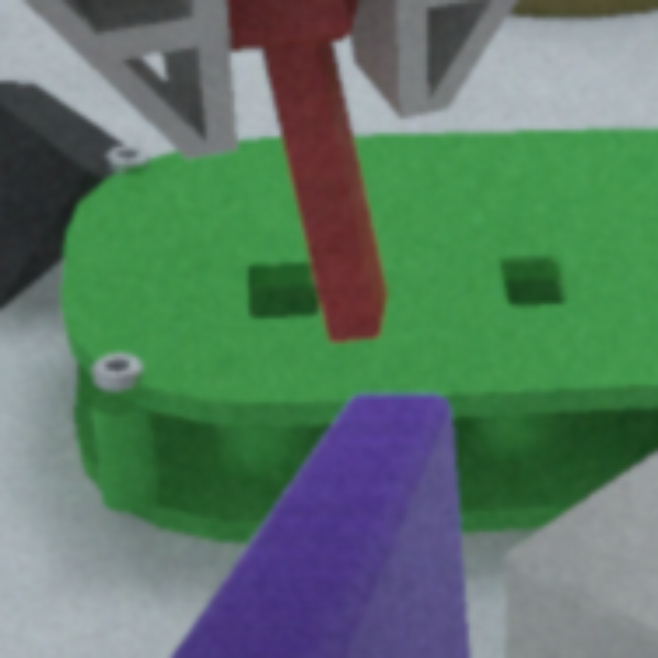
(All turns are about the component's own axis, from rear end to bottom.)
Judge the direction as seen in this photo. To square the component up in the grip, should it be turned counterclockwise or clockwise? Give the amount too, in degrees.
23.2° counterclockwise
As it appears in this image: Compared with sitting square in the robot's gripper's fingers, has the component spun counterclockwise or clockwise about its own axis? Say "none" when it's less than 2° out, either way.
clockwise
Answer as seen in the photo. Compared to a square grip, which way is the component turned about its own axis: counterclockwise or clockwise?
clockwise
